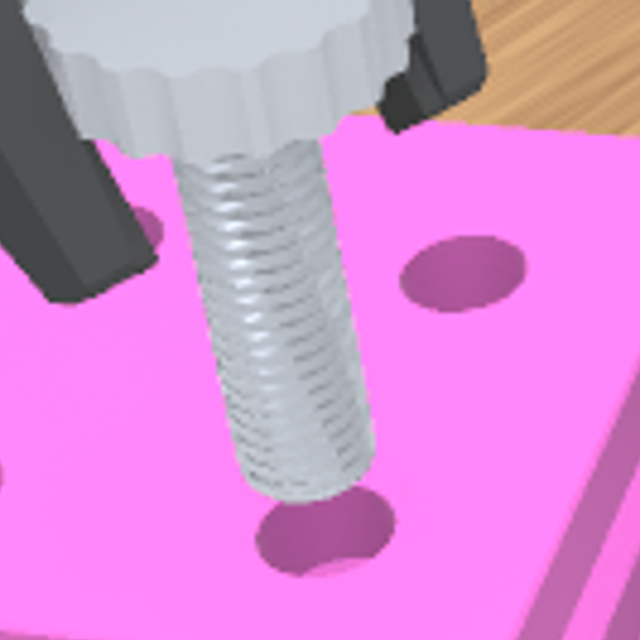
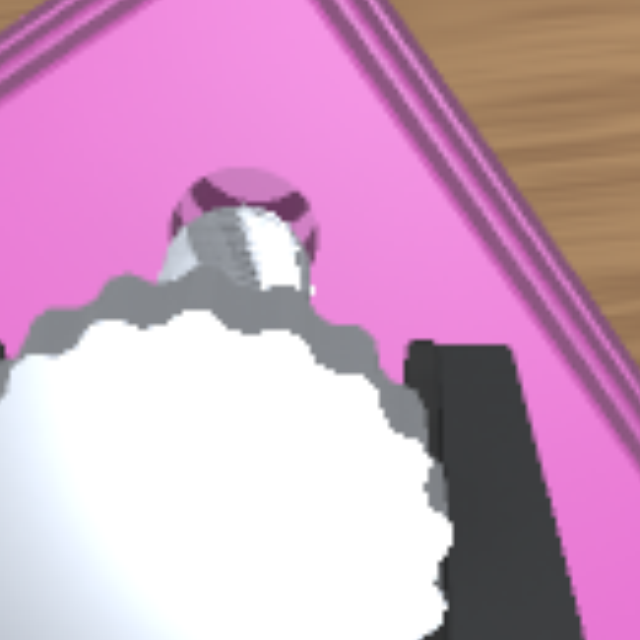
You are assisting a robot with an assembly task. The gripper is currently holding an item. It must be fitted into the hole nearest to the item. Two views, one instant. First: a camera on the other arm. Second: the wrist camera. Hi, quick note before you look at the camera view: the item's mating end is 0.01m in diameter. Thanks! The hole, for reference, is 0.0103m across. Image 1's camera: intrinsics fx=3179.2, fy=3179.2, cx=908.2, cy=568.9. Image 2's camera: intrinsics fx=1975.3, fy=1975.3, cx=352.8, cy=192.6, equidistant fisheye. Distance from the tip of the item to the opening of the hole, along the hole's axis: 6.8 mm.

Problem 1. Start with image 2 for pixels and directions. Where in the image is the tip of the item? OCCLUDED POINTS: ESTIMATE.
(237, 275)

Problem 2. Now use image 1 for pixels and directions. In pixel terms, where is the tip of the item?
(308, 458)

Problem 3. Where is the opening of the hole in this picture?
(325, 530)

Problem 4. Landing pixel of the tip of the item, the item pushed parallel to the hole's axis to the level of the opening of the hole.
(325, 529)

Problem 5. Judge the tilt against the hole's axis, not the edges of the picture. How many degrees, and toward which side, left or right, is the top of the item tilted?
2 degrees, right

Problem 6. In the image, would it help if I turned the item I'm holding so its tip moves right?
Yes

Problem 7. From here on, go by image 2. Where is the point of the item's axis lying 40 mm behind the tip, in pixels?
(191, 537)

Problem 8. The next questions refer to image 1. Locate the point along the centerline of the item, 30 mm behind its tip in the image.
(240, 121)

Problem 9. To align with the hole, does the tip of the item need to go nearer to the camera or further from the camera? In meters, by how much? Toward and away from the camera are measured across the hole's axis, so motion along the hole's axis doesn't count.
0.000 m

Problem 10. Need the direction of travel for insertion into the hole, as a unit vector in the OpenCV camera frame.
[0.06, 0.74, 0.67]

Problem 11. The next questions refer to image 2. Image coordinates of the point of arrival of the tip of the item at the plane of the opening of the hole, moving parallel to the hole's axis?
(242, 238)

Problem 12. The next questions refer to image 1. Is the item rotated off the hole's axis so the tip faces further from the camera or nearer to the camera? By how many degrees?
further, 4°

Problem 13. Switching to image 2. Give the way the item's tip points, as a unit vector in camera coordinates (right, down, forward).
[0.00, -0.27, 0.96]

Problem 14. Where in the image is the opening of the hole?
(243, 237)

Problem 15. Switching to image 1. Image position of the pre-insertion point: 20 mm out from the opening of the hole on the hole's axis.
(272, 312)
